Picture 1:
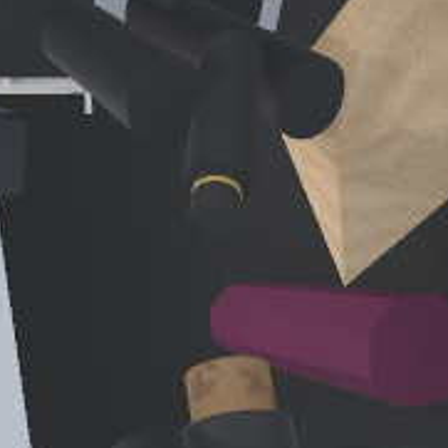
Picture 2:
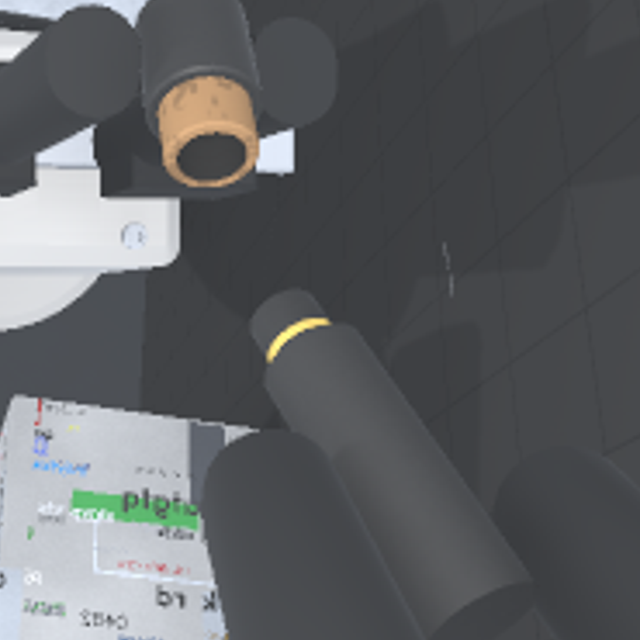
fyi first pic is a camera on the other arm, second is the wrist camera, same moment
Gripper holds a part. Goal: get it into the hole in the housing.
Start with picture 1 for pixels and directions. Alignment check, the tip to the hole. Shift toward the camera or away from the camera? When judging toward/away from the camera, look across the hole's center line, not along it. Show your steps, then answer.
Picture 1: tip at [213, 219], hole at [225, 368]
Picture 2: tip at [281, 313], hole at [212, 157]
Let g be the gap along the axis, d the offset away from picture 1's camera, and s the offset to the right in picture 1
s ≈ 2.1 mm
In picture 1 it looks 22.5 mm out along the axis: 0.96 g - 0.29 d = 22.5
In picture 2 it looks 4.3 mm across the axis (right is positive): 0.67 d + 0.74 s = 4.3
Solving: g = 24.7 mm, d = 4.1 mm
Final answer: Toward
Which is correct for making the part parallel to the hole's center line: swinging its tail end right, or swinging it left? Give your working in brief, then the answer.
Tip at [213, 219]
30 mm back along its center line: [228, 80]
If it were straight, that would be at [183, 57]
The difference has a component of 40.3 px right
At about 6.19 px/mm, that's 40.3 / 6.19 = 6.5 mm
Its tail end leans asin(6.5 / 30) = 13° that way, so its tip points left
Final answer: Left
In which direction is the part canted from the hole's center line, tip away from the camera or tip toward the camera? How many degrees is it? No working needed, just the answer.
Toward, 14°
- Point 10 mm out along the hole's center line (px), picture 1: [213, 301]
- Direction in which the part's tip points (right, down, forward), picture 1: [-0.19, 0.83, -0.52]
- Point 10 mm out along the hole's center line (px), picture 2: [223, 222]
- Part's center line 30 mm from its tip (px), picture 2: [440, 556]
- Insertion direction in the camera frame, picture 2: [-0.06, -0.76, 0.64]
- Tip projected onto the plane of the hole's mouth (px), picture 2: [247, 141]
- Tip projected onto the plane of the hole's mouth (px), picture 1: [242, 374]
